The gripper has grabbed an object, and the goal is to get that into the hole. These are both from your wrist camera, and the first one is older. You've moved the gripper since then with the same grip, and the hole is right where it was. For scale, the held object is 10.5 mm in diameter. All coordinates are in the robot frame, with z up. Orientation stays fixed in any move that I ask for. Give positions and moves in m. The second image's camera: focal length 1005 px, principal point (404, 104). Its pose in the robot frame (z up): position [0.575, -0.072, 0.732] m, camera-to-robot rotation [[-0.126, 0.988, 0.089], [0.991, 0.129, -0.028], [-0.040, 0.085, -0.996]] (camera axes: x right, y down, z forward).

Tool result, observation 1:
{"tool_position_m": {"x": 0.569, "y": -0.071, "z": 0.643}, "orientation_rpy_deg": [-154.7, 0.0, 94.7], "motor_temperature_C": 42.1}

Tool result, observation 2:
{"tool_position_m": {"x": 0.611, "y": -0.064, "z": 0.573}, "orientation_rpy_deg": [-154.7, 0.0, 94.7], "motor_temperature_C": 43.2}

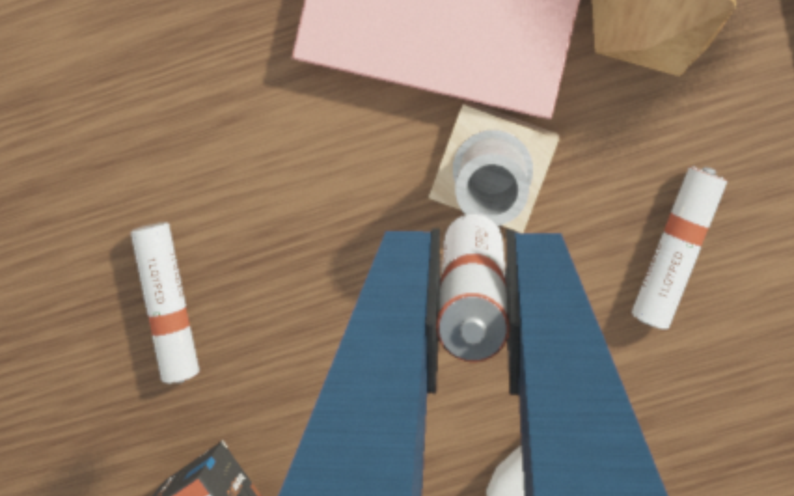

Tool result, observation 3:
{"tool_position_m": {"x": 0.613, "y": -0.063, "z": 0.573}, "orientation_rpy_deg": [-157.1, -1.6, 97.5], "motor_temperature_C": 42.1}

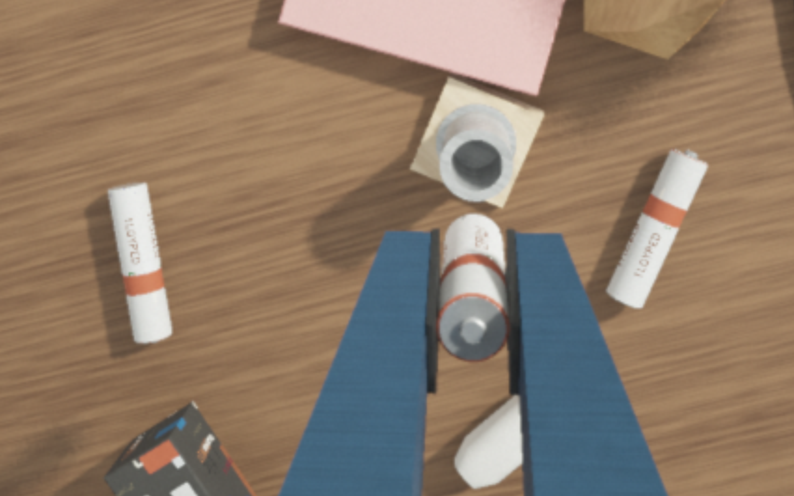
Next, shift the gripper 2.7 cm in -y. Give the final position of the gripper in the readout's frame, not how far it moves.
{"x": 0.613, "y": -0.090, "z": 0.573}
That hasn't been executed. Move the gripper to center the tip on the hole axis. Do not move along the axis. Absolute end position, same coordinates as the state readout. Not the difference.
{"x": 0.612, "y": -0.062, "z": 0.573}
